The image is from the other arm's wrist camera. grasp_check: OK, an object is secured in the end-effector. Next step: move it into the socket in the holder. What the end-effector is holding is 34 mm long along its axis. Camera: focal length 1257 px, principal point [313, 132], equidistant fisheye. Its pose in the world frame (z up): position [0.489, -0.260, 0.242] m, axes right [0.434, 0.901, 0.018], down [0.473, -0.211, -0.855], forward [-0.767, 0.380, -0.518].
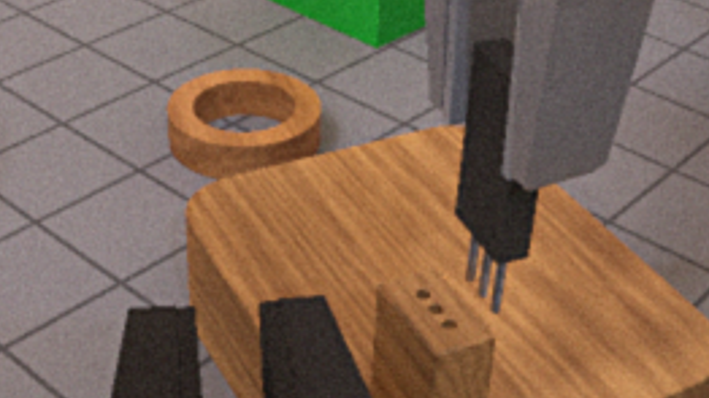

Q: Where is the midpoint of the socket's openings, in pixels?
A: [435, 308]

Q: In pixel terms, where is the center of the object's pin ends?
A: [482, 294]

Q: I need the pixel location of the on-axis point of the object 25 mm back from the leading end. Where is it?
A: [505, 128]

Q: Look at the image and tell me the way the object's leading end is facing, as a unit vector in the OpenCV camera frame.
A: [-0.04, 0.86, 0.51]

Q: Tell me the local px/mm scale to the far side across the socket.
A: 4.7

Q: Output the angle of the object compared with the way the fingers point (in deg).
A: 2°

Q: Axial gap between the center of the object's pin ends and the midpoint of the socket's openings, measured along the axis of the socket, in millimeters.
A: 3.9 mm

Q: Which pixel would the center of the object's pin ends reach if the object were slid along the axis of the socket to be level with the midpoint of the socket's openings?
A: [479, 317]

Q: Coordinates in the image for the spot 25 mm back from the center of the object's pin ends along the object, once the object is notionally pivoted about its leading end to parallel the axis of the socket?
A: [501, 129]

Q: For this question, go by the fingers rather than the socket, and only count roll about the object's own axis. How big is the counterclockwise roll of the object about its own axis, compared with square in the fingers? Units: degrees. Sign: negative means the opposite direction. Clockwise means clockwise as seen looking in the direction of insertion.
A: -4

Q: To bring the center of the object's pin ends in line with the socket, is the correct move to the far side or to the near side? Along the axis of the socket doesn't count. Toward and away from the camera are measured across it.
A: Far side

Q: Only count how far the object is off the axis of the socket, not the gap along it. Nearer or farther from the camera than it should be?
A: nearer

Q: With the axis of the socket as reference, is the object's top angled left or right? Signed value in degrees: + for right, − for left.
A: 1

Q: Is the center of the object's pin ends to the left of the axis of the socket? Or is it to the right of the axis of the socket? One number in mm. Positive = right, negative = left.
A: 5.9

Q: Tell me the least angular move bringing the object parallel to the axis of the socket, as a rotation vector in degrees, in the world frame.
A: [1, 0, 0]

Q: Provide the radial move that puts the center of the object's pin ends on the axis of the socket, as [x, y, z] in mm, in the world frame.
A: [-4.2, -4.3, 0.0]

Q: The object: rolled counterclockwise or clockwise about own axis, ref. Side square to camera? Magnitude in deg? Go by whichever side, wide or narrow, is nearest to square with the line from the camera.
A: Counterclockwise, 33°
